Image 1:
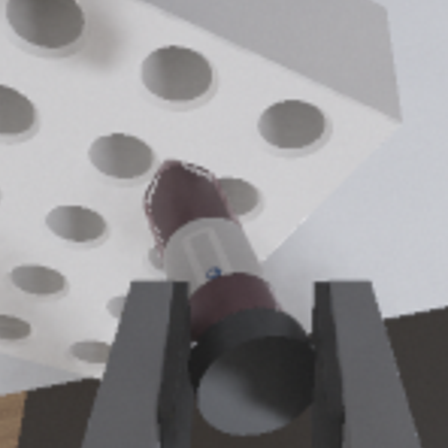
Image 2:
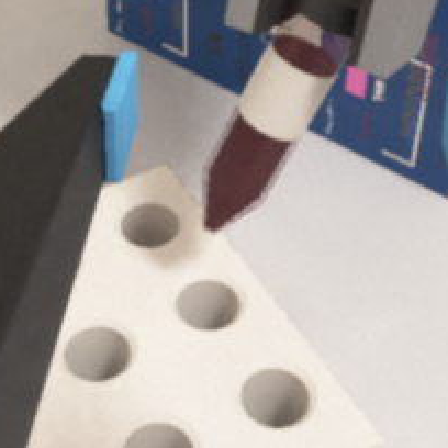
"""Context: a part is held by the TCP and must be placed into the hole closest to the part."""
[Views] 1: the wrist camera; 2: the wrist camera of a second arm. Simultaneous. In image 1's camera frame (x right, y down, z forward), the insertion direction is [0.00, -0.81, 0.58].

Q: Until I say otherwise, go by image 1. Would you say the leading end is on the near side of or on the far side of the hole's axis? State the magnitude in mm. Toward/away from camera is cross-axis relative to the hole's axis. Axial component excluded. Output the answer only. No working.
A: far side, 0.1 mm

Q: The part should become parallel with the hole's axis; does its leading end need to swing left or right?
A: right

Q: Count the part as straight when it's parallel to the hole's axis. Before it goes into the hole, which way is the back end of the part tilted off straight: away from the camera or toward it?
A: The back end is tilted 20.6° toward the camera.

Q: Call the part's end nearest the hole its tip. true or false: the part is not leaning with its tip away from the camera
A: false
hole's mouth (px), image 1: (176, 79)
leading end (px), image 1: (169, 166)
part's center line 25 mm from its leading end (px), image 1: (195, 229)
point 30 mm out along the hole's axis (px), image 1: (168, 180)
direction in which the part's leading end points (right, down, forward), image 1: [-0.26, -0.56, 0.78]
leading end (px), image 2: (209, 228)
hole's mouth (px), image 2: (207, 300)
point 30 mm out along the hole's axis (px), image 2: (210, 217)
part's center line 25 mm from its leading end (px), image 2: (254, 147)
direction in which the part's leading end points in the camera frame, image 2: [-0.37, 0.80, 0.48]
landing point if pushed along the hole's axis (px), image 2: (207, 300)
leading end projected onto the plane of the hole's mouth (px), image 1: (176, 80)

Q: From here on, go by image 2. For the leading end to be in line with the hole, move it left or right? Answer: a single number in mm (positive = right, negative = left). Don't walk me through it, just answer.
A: 0.0
